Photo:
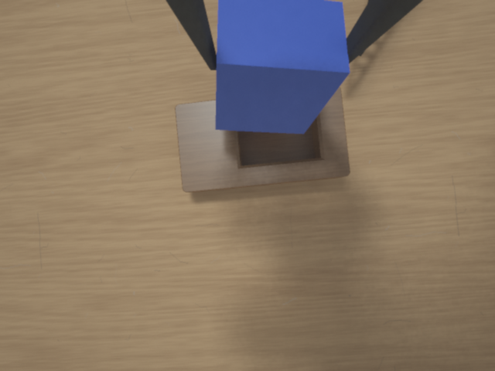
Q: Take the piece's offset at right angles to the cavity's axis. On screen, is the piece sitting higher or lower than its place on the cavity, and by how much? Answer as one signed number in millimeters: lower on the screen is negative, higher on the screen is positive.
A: +13.8 mm

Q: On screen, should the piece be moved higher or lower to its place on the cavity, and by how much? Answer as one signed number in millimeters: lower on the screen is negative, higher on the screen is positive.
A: -13.8 mm

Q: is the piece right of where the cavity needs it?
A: no

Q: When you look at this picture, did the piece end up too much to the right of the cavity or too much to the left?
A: left

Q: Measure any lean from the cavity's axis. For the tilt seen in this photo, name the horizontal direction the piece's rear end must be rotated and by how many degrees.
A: Left, 9°

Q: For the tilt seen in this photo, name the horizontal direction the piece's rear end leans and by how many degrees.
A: Right, 9°

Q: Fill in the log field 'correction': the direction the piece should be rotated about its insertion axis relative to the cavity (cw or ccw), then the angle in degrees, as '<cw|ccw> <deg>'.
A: ccw 6

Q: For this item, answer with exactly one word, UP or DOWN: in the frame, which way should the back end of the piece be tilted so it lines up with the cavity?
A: DOWN

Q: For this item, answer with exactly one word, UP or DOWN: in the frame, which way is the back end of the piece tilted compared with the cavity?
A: UP

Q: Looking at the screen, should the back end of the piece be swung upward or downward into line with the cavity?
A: downward
